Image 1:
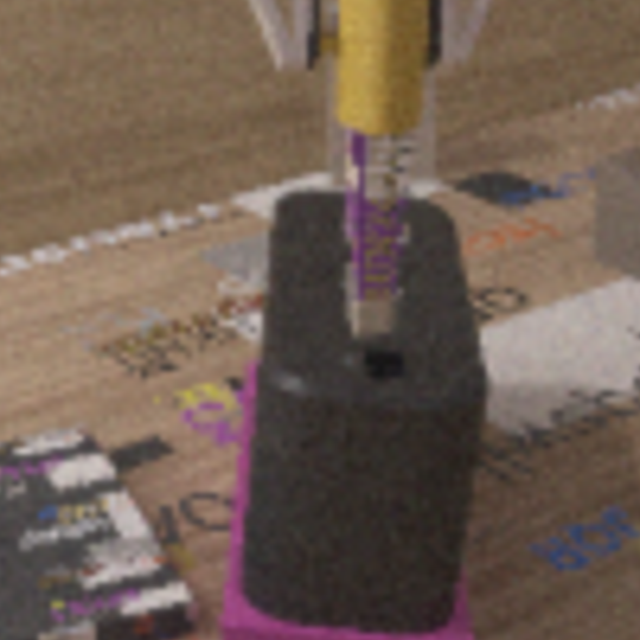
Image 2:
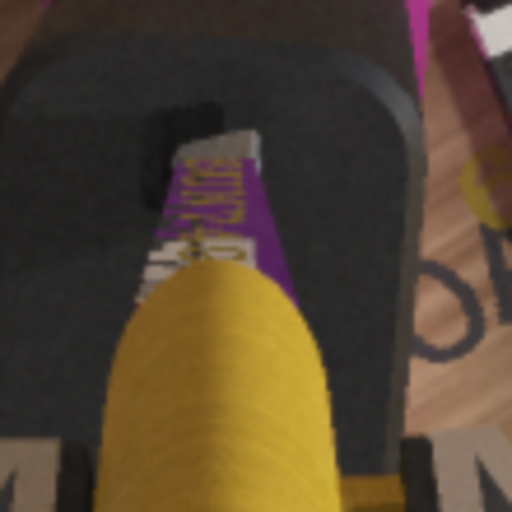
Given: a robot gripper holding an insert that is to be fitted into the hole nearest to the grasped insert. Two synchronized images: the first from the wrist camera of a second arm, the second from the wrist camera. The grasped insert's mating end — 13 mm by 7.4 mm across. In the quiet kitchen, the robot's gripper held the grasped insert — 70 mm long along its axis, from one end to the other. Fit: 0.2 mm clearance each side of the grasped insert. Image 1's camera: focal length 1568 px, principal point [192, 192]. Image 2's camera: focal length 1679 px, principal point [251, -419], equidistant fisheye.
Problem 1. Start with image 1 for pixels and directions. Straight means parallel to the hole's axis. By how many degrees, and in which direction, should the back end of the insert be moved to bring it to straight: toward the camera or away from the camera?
2°, toward the camera
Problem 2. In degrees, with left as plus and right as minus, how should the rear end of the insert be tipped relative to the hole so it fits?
-4°
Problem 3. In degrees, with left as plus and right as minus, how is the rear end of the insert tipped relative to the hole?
+4°
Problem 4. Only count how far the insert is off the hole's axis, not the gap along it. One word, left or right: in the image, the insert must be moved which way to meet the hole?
right
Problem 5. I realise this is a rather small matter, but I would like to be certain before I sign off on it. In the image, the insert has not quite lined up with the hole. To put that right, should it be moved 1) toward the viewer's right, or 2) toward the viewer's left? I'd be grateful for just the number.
1
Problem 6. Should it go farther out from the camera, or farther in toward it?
Farther out from the camera, 1.3 mm.
